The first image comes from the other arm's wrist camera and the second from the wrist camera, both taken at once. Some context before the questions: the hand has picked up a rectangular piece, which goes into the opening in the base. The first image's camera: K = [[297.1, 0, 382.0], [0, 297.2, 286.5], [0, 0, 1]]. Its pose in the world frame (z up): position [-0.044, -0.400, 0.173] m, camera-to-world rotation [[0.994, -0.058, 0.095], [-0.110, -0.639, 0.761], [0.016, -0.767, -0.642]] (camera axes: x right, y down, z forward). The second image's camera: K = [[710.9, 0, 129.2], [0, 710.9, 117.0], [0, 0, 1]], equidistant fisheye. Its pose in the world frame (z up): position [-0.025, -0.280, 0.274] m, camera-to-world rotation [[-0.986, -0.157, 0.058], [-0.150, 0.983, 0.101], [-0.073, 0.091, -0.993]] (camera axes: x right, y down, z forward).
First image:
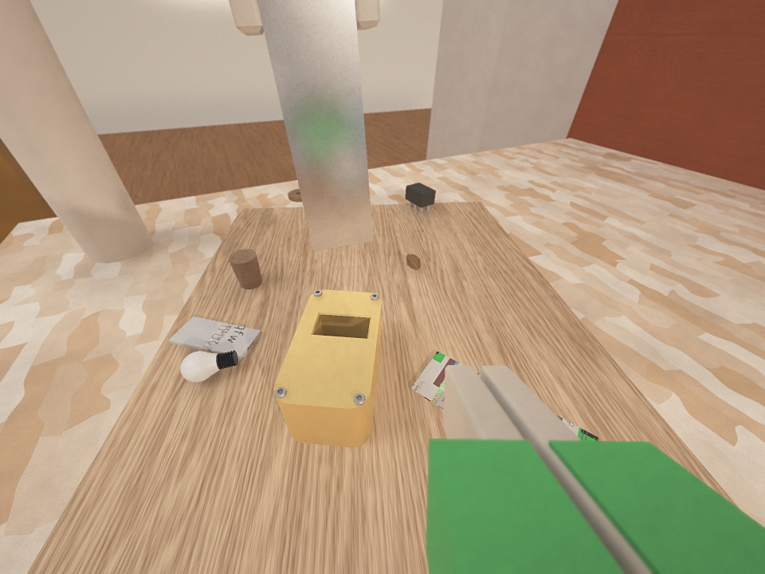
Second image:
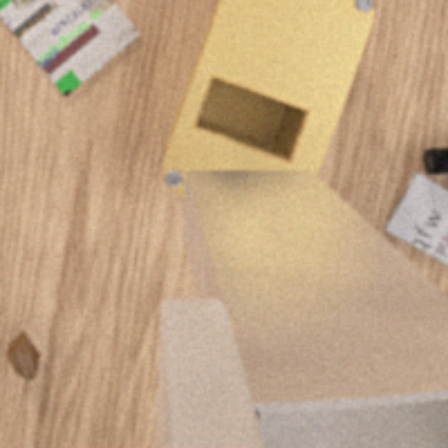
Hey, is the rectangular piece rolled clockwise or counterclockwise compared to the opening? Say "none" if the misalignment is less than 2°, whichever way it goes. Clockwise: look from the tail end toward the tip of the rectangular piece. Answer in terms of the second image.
Counterclockwise
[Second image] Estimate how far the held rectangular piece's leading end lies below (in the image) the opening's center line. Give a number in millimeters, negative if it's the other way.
+18.3
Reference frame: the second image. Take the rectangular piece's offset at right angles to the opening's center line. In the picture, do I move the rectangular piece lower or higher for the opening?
Move it higher in the picture.
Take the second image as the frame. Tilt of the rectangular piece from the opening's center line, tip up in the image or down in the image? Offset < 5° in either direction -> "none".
none
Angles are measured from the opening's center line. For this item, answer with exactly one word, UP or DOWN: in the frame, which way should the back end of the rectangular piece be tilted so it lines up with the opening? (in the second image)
UP
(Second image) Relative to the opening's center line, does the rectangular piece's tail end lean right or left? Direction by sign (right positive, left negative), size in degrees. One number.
+3
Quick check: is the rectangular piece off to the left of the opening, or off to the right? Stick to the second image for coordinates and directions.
It's off to the left.
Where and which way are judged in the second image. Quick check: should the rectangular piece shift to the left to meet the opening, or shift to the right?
It should shift to the right.
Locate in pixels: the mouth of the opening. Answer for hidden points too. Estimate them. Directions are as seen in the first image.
[342, 324]
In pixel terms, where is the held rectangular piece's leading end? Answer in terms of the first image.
[341, 239]
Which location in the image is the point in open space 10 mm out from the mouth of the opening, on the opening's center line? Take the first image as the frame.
[341, 314]
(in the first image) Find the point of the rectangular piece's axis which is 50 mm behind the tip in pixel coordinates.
[328, 151]
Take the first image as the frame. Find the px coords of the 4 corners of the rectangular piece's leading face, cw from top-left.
[312, 237], [365, 229], [371, 241], [314, 251]
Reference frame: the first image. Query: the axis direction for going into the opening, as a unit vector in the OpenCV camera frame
[-0.02, 0.77, 0.64]
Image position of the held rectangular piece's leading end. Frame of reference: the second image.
[247, 201]
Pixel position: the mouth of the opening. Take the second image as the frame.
[252, 118]
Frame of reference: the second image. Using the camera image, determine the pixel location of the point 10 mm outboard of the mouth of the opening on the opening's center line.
[254, 121]
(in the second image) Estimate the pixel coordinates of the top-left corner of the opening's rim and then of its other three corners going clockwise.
[213, 76], [307, 111], [289, 160], [195, 126]
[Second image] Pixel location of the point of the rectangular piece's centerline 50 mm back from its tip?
[280, 260]
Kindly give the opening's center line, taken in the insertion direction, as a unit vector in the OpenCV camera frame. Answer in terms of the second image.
[0.07, -0.09, 0.99]
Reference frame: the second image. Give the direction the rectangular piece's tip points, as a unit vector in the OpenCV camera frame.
[0.02, -0.13, 0.99]
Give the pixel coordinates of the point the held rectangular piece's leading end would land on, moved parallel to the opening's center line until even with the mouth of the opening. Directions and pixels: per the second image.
[233, 170]
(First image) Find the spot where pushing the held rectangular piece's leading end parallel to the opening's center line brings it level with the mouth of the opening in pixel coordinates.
[347, 305]
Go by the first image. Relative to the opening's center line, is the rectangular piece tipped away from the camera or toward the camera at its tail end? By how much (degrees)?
Away, 2°
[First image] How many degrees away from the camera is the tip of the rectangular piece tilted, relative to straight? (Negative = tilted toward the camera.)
-2°
